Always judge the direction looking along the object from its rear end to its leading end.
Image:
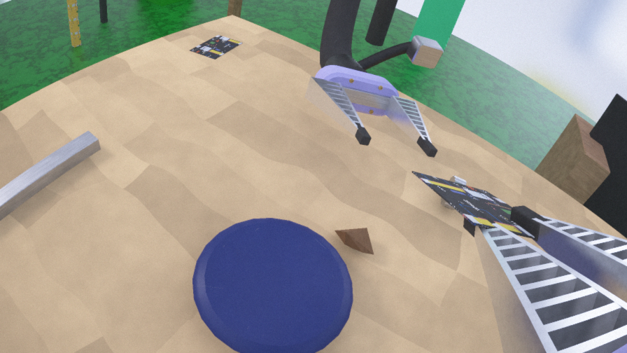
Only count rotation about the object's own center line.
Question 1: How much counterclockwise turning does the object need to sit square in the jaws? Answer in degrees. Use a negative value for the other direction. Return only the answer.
+17
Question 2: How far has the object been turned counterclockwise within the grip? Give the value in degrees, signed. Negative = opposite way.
-17
